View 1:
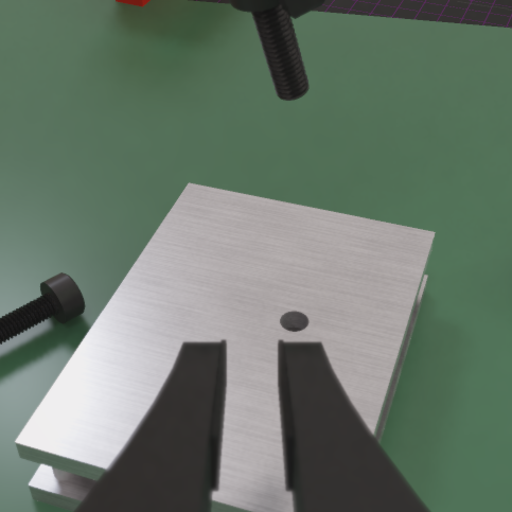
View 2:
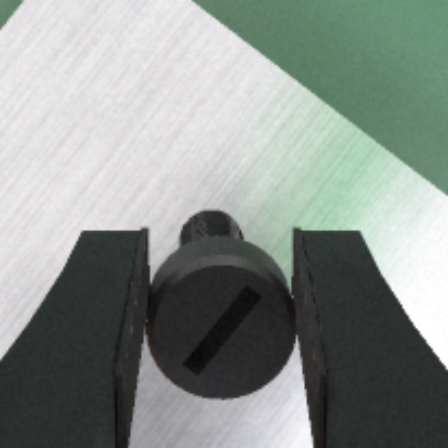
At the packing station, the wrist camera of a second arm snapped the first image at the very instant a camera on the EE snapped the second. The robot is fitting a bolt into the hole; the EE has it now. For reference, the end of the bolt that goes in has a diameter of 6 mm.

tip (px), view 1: (293, 90)
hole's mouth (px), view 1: (294, 321)
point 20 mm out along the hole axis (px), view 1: (296, 251)
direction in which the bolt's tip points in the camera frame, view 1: [0.26, 0.62, 0.74]
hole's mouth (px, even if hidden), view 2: (213, 233)
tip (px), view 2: (211, 238)
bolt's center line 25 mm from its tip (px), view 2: (221, 326)
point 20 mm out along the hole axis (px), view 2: (212, 230)
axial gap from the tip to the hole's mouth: 57.0 mm
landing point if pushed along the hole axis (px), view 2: (214, 246)
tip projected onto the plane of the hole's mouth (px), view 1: (287, 323)

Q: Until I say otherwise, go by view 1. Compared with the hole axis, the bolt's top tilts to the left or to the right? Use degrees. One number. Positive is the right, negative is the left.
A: -14

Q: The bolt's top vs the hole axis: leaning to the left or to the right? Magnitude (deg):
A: left, 14°

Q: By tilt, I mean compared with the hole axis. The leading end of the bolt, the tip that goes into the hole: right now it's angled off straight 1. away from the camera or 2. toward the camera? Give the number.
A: 1

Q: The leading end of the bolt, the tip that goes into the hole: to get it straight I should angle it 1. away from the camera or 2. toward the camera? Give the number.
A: 2

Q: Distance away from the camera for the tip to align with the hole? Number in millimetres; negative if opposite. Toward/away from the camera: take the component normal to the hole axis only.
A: +0.7

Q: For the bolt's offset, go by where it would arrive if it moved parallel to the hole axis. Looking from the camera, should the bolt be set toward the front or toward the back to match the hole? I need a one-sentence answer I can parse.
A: It should be set toward the back.
